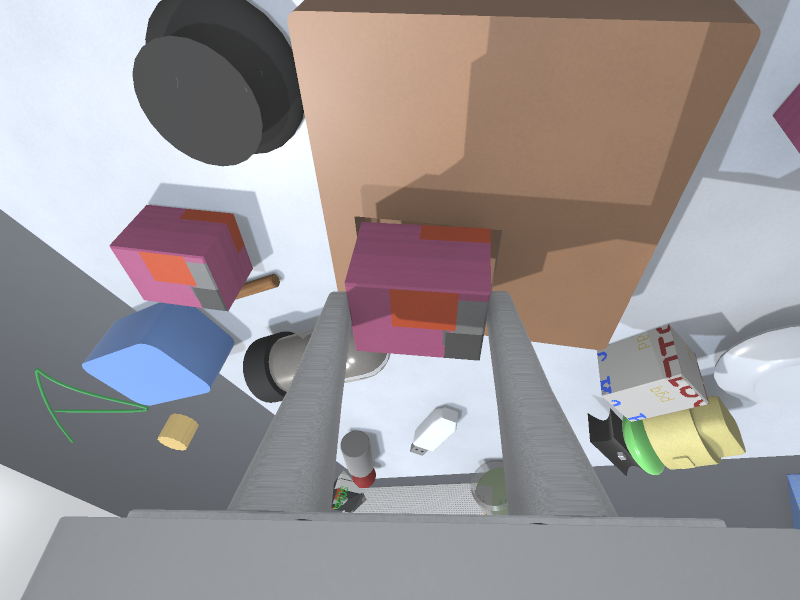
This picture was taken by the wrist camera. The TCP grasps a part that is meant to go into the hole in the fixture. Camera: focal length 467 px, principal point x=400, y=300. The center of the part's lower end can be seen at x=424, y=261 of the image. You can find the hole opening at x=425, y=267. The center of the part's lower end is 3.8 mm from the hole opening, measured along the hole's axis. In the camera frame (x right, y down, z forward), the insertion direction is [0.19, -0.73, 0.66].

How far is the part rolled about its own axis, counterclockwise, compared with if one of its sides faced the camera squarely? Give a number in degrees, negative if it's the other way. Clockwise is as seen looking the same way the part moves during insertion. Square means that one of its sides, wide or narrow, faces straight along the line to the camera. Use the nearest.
4.8

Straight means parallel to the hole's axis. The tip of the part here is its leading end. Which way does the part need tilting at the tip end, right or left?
Right

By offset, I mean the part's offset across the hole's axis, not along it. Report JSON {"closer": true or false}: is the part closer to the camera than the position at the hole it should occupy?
{"closer": true}

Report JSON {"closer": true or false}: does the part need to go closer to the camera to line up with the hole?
{"closer": false}

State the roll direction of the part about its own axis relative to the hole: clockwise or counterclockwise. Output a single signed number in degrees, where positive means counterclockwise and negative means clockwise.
0.0

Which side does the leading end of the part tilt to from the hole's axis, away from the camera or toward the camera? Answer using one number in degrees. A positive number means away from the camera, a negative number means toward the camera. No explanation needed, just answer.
0.5

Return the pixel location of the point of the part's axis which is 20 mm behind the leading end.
x=418, y=312

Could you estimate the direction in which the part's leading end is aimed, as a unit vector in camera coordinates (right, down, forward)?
[0.12, -0.74, 0.67]

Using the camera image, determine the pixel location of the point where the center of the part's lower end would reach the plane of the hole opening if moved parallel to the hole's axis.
x=426, y=252

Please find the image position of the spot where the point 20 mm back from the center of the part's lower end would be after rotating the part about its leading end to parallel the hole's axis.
x=413, y=311
